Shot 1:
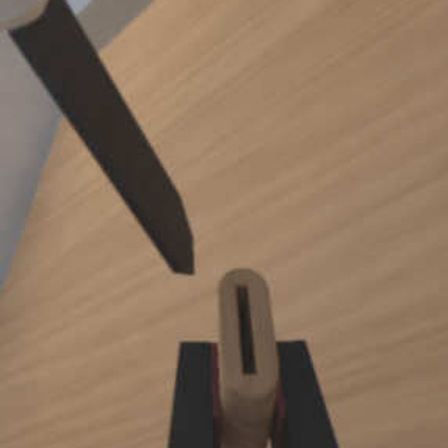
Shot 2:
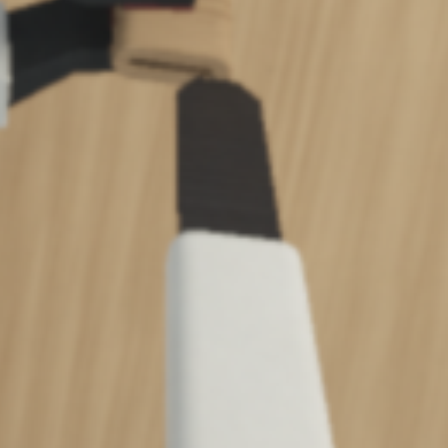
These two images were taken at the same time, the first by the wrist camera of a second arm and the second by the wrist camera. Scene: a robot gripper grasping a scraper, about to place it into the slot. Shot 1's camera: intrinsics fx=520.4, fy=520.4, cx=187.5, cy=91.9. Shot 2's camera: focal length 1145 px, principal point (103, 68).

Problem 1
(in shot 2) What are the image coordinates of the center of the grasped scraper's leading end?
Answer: (216, 80)
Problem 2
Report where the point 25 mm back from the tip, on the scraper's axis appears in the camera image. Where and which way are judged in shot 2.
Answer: (221, 142)
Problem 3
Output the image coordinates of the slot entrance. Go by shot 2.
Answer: (170, 68)
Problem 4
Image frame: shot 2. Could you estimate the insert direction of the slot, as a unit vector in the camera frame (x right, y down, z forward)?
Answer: [0.07, -0.72, 0.69]
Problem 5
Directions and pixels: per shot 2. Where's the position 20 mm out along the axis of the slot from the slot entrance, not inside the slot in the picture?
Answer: (167, 138)
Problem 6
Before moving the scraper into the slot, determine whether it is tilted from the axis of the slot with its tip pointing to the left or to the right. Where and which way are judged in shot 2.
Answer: left
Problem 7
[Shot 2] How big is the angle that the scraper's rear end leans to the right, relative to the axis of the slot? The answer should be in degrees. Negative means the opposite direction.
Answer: 2
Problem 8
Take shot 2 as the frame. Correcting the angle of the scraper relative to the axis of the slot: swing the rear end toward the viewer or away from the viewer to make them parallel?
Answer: away
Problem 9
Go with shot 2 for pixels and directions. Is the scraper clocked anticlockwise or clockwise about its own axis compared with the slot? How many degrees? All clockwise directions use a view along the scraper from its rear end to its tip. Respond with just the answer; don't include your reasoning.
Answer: 1° anticlockwise
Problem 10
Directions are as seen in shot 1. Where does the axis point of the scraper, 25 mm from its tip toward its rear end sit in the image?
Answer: (140, 173)
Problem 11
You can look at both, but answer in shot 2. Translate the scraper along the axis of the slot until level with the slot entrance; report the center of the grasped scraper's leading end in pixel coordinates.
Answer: (216, 40)
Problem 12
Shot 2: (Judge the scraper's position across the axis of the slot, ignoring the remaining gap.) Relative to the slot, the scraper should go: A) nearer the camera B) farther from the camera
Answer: B
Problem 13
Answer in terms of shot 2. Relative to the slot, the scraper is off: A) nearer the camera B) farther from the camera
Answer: A
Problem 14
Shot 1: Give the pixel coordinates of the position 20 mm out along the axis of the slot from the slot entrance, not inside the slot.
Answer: (249, 265)
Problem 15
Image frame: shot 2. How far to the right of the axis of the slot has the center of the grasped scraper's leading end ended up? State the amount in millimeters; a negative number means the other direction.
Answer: 9.7
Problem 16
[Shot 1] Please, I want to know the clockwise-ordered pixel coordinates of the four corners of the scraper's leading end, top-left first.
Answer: (189, 238), (193, 237), (194, 274), (190, 275)
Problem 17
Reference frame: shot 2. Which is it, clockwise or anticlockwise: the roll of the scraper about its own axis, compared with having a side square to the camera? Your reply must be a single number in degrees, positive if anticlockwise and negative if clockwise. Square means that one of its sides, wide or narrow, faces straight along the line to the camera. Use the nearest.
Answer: -13
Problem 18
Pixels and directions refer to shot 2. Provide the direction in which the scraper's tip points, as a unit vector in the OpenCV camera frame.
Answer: [0.05, -0.46, 0.89]
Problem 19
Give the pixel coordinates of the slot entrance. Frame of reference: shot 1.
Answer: (245, 326)
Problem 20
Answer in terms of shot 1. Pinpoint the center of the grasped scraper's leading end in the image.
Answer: (192, 255)
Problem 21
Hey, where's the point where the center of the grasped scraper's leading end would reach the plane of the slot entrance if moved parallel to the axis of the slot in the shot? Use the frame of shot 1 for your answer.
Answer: (193, 289)
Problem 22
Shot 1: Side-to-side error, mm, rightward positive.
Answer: -10.7 mm
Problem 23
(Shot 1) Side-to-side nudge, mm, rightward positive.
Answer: 10.7 mm
